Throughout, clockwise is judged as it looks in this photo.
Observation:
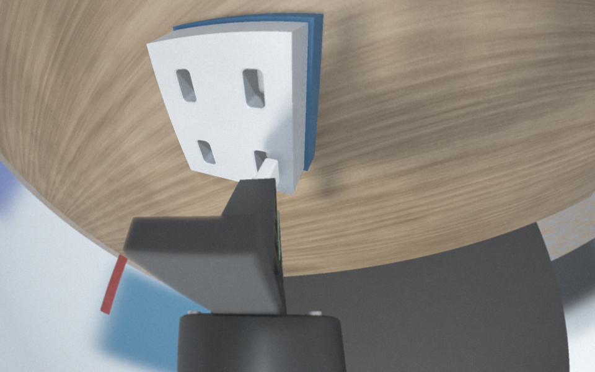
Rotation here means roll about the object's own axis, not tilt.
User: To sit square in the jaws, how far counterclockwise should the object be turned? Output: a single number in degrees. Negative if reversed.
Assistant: 0.0
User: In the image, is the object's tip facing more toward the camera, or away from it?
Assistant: Away
